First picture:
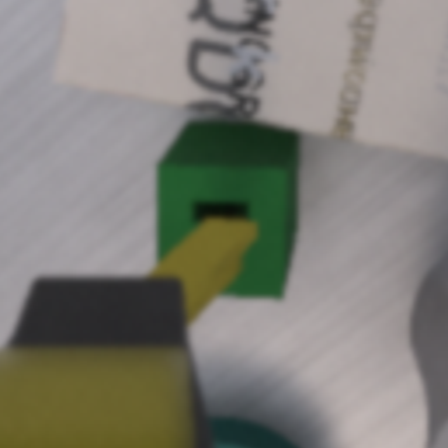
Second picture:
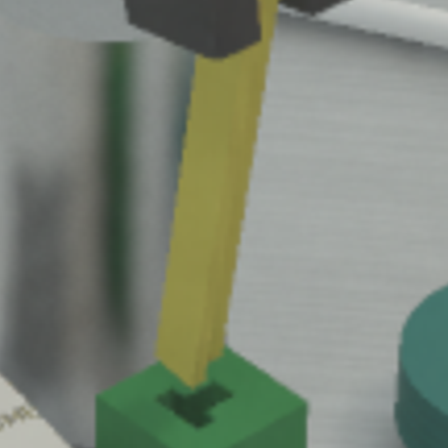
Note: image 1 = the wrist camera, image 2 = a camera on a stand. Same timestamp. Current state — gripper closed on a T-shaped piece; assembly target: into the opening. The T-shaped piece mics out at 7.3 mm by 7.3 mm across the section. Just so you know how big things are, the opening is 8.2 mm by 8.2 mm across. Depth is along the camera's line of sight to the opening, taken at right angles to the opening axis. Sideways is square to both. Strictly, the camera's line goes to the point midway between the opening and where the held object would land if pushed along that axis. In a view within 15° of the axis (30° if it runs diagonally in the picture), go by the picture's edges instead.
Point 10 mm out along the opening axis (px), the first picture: [212, 246]
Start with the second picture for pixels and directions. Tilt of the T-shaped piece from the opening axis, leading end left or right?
Left
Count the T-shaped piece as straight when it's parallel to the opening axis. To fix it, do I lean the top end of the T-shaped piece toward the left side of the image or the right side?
Left side
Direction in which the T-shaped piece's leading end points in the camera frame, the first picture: [0.29, -0.24, 0.93]
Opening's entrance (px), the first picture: [219, 229]
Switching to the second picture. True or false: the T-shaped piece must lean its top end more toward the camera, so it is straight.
False
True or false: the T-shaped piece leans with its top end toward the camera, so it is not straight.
True
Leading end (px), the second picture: [193, 360]
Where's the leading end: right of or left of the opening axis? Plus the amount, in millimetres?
0.9 mm left
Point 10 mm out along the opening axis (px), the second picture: [201, 340]
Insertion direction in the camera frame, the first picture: [0.15, -0.26, 0.95]
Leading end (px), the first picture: [232, 244]
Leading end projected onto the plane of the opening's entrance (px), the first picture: [235, 236]
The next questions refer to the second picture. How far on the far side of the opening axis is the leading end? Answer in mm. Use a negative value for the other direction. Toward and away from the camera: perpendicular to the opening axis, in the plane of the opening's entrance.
2.4
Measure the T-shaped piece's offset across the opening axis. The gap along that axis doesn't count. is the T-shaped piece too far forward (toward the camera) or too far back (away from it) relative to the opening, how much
too far back, 2.4 mm
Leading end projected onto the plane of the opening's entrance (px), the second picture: [193, 388]
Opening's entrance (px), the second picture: [199, 400]
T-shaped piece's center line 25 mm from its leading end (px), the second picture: [215, 220]
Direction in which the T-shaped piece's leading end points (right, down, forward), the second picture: [-0.19, 0.70, 0.69]
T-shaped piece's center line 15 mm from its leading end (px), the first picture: [205, 271]
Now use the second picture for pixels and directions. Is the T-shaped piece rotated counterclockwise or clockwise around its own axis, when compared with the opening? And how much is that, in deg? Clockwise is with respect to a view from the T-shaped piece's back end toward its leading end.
0 deg
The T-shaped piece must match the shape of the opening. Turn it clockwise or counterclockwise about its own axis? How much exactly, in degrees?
0 deg
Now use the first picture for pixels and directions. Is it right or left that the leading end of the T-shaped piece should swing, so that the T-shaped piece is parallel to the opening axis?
Left
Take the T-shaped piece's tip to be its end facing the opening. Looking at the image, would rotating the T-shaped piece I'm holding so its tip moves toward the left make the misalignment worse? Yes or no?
No
